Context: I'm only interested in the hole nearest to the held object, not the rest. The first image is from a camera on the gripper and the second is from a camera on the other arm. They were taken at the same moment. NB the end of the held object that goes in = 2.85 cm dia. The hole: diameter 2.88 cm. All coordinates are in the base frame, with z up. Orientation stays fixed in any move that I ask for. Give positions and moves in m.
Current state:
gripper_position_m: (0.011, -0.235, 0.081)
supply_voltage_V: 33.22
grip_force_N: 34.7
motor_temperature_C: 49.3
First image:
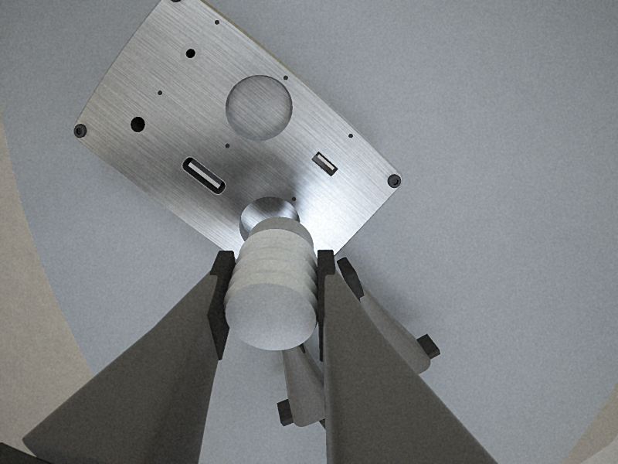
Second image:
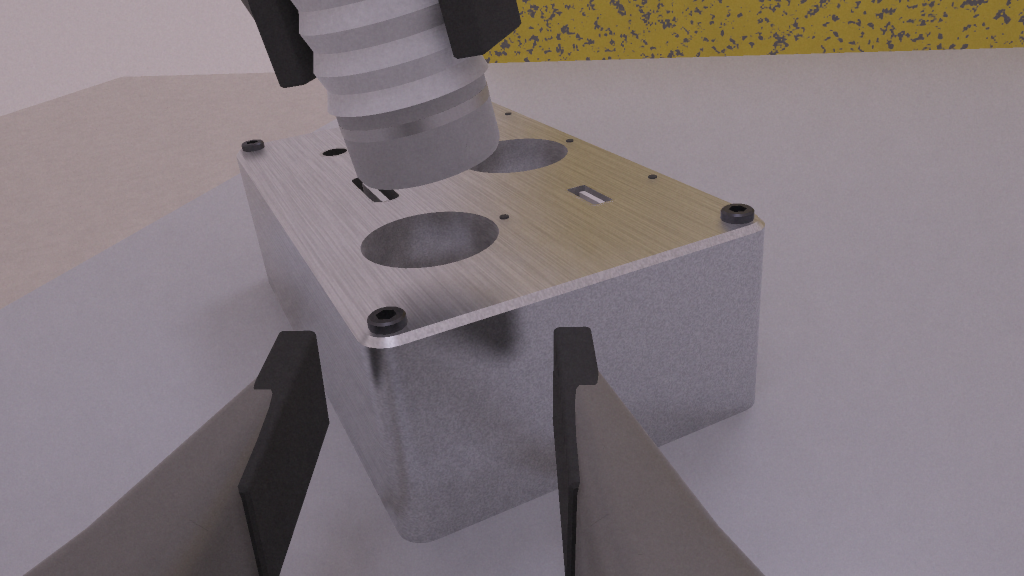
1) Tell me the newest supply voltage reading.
33.22 V

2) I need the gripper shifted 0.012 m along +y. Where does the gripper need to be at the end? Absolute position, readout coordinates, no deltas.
(0.011, -0.223, 0.081)

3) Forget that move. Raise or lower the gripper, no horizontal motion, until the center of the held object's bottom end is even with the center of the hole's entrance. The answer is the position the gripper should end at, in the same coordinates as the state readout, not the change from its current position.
(0.011, -0.235, 0.063)
